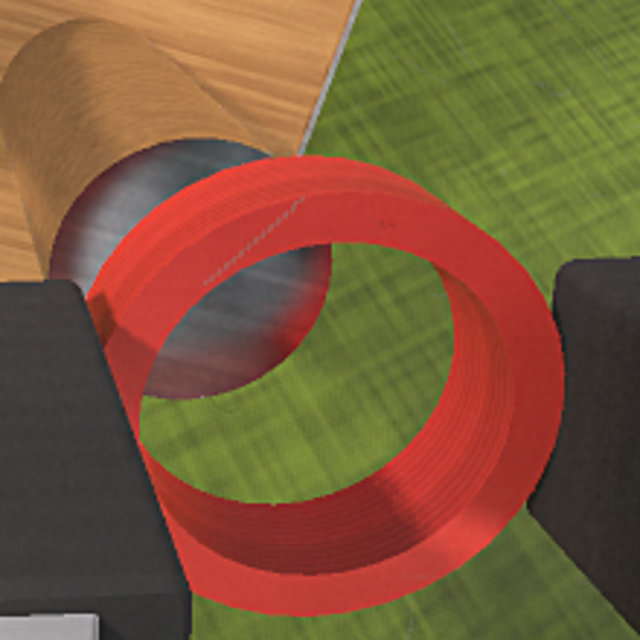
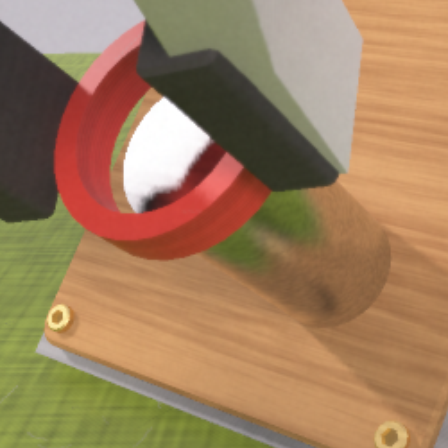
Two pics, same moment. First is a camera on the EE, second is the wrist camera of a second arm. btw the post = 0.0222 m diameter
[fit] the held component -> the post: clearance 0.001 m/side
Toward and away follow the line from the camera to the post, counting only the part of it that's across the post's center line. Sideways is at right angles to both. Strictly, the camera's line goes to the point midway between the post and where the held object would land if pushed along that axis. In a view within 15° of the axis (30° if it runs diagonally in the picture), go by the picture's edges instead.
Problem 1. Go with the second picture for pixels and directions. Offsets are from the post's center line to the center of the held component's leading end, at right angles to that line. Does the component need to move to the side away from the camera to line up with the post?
Yes
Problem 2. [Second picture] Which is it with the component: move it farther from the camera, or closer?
Move it farther from the camera, 6 mm.
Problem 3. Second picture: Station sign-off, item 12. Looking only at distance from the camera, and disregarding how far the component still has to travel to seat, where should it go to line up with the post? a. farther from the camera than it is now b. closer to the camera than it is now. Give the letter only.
a
